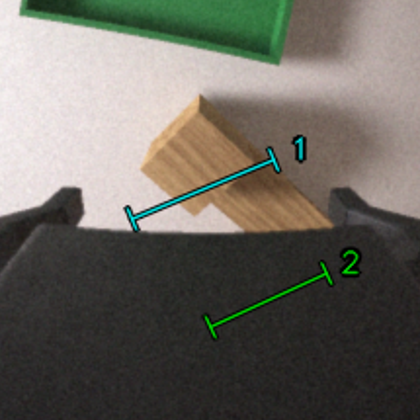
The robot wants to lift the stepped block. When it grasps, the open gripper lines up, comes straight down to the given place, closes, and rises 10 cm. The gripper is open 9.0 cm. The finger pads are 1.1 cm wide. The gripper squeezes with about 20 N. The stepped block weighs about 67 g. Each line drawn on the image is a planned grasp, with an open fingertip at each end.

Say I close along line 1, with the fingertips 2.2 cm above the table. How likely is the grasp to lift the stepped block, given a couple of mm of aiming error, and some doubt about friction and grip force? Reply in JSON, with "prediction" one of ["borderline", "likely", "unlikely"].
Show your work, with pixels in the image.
Open fingertips: (131, 219) and (273, 159)
Way in: clear.
The fingers overlap it by 2.2 cm from their tips.
They meet a corner or a slope.
That's too steep for friction to hold.
Answer: {"prediction": "unlikely"}
